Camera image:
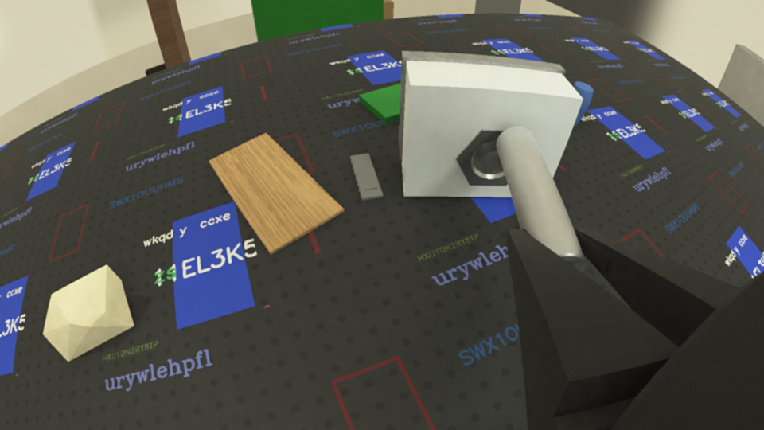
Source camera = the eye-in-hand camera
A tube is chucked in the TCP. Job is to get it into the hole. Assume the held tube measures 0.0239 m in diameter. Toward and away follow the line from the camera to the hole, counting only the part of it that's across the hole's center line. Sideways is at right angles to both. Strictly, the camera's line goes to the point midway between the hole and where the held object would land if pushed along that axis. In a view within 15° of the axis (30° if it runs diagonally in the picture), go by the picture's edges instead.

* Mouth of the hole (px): (495, 160)
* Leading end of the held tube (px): (515, 143)
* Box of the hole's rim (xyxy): [473, 142, 515, 176]
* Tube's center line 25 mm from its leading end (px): (525, 168)
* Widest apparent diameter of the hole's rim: 43 px
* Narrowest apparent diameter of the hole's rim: 32 px
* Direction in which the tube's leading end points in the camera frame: [0.06, -0.71, 0.70]
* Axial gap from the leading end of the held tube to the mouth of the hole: 8.3 mm
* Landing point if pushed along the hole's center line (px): (511, 135)
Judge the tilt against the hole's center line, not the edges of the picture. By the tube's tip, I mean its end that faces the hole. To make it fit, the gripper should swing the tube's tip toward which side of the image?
Left
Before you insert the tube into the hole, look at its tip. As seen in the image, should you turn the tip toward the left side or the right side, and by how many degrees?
The left side, 2 degrees
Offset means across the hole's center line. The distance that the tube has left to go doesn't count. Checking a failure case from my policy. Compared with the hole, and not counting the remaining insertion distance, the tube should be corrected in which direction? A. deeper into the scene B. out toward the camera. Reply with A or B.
A
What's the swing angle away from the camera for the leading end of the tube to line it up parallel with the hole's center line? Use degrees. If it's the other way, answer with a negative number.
-4
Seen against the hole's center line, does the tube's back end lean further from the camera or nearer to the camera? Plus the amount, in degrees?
4° nearer
